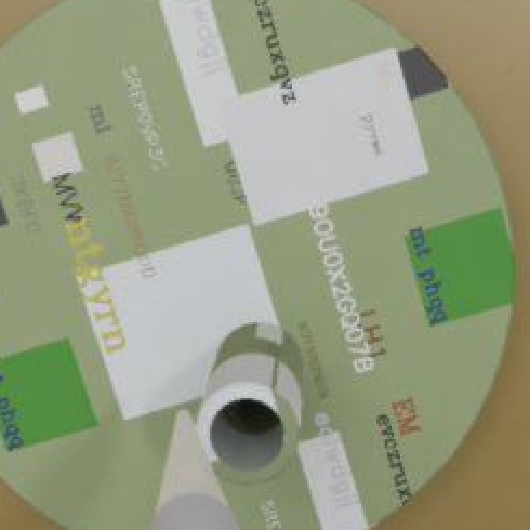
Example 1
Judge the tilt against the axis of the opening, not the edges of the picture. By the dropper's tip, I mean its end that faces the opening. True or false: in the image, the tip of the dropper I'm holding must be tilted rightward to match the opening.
True
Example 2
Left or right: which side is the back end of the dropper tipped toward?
Right
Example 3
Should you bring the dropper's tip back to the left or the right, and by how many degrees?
The right, 5°
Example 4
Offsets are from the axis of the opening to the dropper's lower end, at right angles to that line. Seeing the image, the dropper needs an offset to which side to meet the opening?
The right
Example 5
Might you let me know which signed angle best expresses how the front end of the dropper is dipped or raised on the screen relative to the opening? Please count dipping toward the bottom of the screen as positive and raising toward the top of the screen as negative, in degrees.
-3°
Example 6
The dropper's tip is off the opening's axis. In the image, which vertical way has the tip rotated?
Up
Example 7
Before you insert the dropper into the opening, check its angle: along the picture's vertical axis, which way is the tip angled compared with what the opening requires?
Up
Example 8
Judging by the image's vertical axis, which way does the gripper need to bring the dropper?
Down
